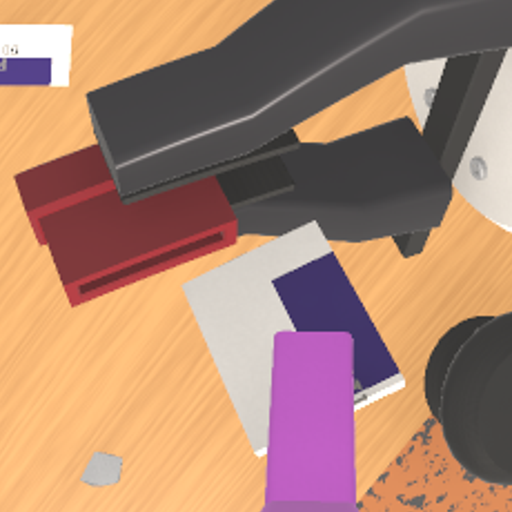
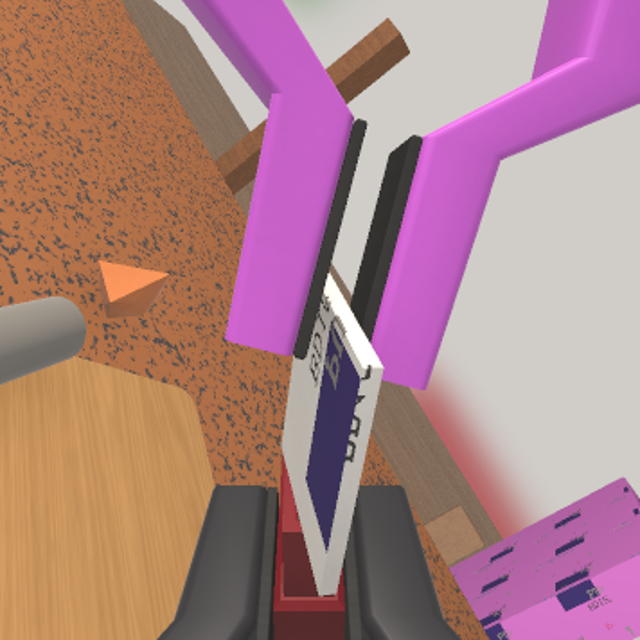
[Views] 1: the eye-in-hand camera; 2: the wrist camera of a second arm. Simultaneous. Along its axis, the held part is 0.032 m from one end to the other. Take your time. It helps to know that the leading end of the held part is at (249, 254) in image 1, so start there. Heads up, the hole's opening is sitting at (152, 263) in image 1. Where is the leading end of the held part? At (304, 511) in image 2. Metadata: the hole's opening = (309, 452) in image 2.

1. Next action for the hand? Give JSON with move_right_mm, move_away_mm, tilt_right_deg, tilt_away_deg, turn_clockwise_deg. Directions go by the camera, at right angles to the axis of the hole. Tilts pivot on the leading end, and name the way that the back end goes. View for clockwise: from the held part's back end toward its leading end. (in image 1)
{"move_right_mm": -14.6, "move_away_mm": -3.3, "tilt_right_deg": 1, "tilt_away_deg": 7, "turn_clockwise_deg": 13}
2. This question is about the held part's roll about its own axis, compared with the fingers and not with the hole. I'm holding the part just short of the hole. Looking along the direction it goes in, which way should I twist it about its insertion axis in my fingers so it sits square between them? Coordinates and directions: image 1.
Clockwise
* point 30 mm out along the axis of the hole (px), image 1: (226, 426)
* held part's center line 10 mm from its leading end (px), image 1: (272, 301)
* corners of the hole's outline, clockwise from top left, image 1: (78, 287), (224, 231), (224, 241), (82, 296)
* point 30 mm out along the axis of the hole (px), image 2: (309, 290)
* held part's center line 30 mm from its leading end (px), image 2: (336, 318)
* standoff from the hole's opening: 4 mm
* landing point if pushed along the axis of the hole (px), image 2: (305, 534)
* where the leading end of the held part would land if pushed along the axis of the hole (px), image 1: (238, 233)
